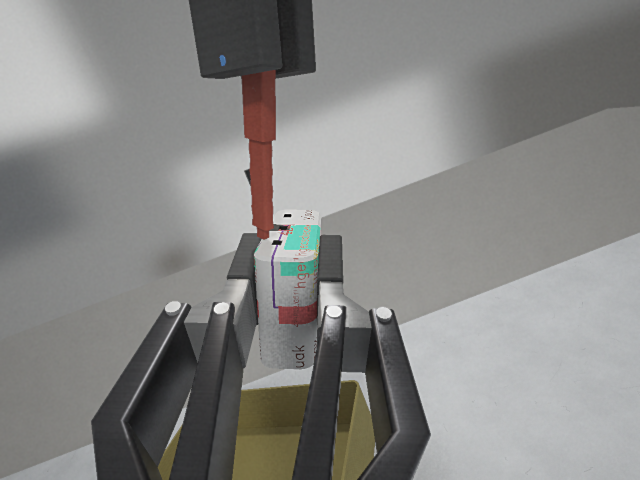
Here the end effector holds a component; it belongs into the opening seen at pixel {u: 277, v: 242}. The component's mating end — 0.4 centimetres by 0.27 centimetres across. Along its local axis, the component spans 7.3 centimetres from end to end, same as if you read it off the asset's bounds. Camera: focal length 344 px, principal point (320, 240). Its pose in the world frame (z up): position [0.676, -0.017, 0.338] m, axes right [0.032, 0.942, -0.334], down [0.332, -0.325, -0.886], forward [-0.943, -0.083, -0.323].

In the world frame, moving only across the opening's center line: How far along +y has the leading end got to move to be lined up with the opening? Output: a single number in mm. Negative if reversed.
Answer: 5

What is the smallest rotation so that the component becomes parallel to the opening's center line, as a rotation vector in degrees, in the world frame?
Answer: [2, -4, 1]

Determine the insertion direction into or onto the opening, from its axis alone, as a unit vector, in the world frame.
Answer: [-0.04, -0.35, -0.94]

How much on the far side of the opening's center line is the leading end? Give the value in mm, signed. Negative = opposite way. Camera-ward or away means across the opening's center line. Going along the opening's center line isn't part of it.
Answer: 4

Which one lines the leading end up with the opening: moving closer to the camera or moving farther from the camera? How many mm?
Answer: 4 mm closer

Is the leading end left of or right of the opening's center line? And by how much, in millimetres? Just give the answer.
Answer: 5 mm left

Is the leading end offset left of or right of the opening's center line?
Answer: Left

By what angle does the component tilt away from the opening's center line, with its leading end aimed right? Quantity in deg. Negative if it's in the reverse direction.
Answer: -1.1

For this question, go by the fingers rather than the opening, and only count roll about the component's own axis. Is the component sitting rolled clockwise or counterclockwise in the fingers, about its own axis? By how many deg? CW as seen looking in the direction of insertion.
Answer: Hard to tell from this view: somewhere between 44.0 degrees clockwise and 0.0 degrees. I'd look again from closer, or from another side.

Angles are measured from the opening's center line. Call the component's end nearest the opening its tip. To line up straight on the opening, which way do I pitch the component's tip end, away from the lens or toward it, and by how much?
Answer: Toward the lens, 4.4°

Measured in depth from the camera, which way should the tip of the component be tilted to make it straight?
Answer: Toward the camera

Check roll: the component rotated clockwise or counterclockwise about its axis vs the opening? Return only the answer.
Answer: Counterclockwise
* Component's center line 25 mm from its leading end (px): (261, 173)
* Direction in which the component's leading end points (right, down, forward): [-0.04, 0.90, 0.43]
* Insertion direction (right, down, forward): [-0.01, 0.93, 0.37]
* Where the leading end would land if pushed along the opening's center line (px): (263, 239)
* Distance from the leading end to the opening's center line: 7 mm
